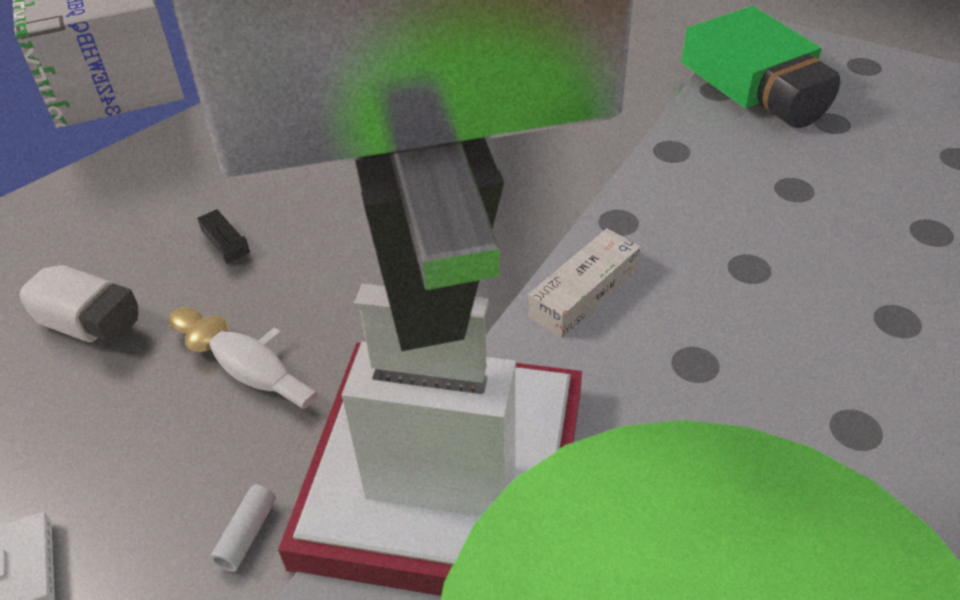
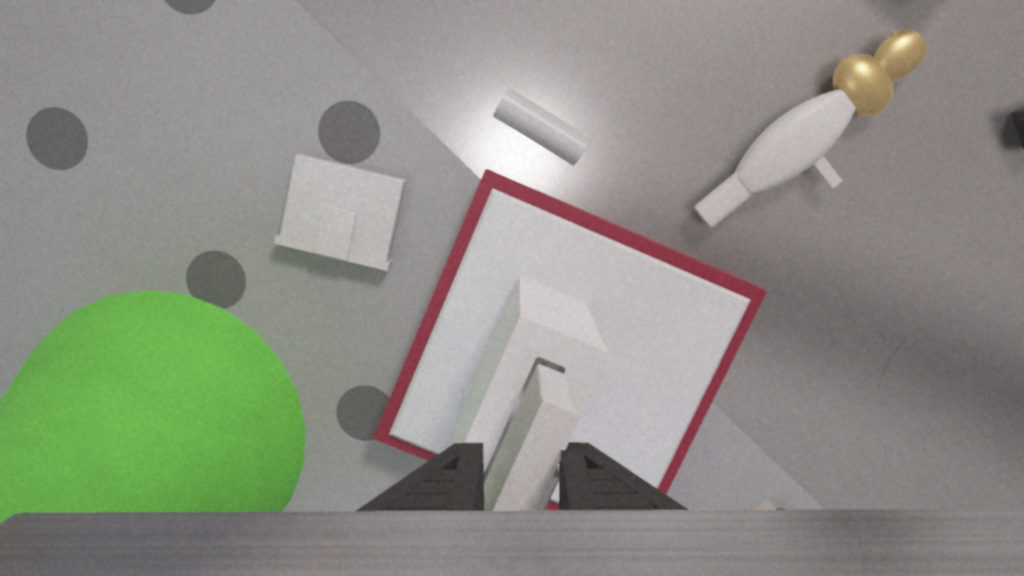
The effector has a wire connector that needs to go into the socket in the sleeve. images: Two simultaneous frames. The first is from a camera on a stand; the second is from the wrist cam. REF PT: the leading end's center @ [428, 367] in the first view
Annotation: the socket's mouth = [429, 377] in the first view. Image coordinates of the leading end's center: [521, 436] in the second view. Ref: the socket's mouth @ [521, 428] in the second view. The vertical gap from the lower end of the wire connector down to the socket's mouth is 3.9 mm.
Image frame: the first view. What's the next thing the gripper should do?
It's lined up and straight, so slide it straight in.
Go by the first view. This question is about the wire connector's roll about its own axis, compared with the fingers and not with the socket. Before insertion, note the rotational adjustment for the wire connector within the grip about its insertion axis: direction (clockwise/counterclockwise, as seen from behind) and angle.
Counterclockwise, 24°
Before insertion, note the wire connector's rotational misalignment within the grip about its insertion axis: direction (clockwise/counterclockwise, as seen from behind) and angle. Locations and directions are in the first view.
Clockwise, 24°
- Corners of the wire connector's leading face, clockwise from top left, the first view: [376, 351], [487, 365], [482, 383], [370, 368]
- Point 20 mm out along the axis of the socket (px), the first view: [423, 320]
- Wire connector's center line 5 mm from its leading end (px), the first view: [427, 353]
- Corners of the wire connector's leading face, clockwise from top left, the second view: [537, 362], [566, 374], [506, 507], [478, 496]
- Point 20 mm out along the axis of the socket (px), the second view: [522, 474]
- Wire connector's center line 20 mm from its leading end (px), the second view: [522, 485]
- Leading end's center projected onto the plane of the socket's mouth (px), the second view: [521, 428]
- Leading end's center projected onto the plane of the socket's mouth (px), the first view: [429, 377]
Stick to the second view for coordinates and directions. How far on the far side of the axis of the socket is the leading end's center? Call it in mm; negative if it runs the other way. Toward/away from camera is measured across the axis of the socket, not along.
0
